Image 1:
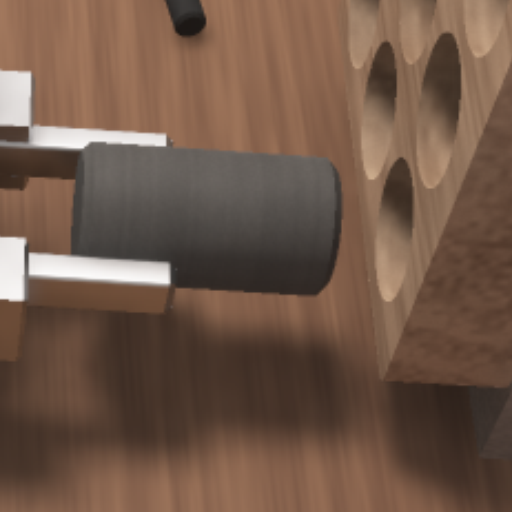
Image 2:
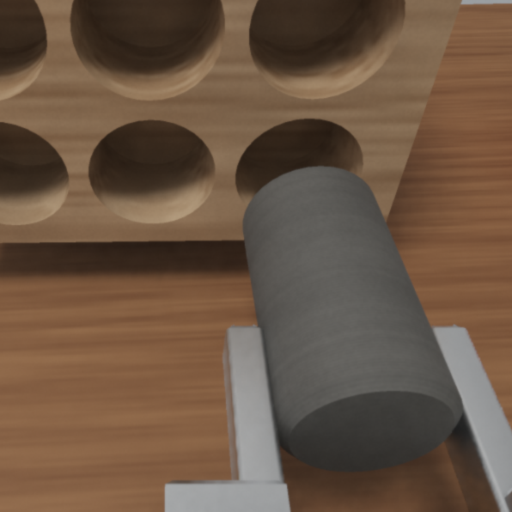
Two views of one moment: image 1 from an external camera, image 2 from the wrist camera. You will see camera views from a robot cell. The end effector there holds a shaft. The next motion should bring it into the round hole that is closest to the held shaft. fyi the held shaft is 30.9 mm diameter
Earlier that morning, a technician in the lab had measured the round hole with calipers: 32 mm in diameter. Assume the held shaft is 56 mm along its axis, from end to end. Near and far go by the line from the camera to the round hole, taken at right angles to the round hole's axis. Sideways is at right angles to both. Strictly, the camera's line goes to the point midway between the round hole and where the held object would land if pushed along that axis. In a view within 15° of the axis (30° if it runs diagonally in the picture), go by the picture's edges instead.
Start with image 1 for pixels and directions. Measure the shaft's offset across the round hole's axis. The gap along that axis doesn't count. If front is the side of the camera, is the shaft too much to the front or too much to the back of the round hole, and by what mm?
Too much to the back, 1.1 mm.

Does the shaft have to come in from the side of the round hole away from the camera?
Yes
